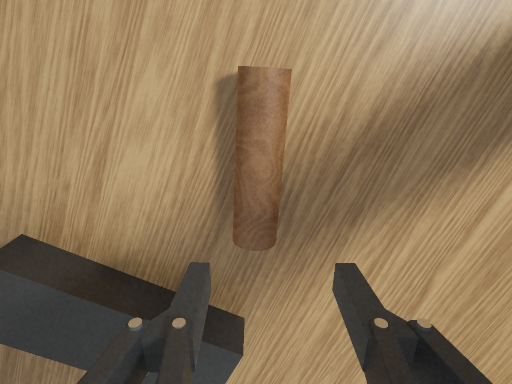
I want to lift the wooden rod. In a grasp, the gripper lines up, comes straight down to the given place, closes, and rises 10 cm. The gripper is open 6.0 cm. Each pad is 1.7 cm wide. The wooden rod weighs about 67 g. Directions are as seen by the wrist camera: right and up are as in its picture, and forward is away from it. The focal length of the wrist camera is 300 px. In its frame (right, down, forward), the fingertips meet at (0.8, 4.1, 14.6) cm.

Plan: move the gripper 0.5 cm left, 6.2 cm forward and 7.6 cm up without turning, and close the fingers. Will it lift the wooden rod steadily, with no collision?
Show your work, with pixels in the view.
Open fingertips: (216, 142) and (302, 143)
Their height above the table: 1.5 cm
Way in: clear.
The fingers overlap it by 1.9 cm from their tips.
Width at the pads: 3.4 cm
Once gripped, the pads press on it head-on.
Weight: about 67 g
Center of mass: (259, 162), 1.3 cm horizontally from the middle of where it's gripped
The pads can hold that.
Answer: Yes
